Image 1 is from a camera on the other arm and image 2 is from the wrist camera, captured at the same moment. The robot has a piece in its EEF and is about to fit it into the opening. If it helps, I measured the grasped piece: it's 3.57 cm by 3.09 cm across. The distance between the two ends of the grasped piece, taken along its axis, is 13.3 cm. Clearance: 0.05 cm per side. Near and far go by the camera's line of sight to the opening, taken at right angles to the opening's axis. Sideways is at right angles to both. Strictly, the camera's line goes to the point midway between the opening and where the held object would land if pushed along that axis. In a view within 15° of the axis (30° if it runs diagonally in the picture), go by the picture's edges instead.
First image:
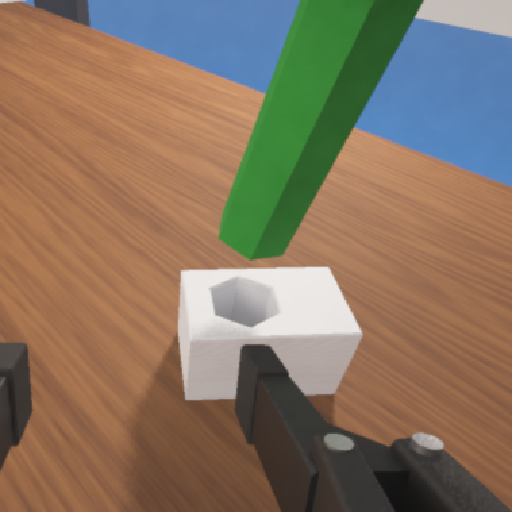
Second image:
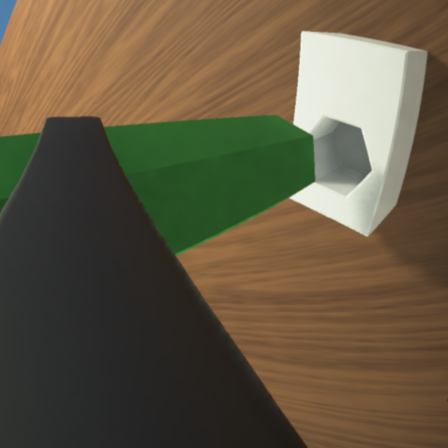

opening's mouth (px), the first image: [244, 300]
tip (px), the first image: [251, 234]
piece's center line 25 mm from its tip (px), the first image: [271, 191]
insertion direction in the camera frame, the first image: [-0.02, 0.70, 0.71]
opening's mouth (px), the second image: [335, 157]
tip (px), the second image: [279, 159]
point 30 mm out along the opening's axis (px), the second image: [305, 174]
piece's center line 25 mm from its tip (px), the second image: [252, 167]
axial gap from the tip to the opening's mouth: 29 mm
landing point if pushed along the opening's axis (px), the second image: [312, 144]
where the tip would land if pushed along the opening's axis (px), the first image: [242, 282]
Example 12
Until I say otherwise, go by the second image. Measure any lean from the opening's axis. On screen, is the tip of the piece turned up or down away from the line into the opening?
down
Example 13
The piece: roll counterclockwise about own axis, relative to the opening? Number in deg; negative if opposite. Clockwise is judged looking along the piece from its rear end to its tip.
-12.2
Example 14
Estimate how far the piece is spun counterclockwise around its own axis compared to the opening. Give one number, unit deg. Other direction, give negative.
-12.2
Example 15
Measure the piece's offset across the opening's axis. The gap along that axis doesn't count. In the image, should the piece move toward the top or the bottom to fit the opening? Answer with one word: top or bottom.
bottom
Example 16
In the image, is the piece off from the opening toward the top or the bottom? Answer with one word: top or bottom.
top
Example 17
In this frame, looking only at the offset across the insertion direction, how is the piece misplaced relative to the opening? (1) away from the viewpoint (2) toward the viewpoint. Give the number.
1
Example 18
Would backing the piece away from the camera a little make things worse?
Yes
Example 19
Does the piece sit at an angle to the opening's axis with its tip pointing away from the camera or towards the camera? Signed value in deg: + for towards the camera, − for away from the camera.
-12.3
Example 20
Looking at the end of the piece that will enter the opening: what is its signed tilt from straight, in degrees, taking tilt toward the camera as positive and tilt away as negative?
-12.3°
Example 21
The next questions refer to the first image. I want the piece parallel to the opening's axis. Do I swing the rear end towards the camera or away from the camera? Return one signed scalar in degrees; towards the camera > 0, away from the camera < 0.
-5.2
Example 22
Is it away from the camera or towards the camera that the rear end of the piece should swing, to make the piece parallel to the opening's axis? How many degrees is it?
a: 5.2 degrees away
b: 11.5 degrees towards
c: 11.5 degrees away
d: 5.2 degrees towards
a
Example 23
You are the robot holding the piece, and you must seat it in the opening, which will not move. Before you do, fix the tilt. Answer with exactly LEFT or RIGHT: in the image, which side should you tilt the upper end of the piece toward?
LEFT
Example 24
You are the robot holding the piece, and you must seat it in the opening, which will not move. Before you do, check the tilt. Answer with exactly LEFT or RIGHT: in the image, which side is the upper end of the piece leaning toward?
RIGHT
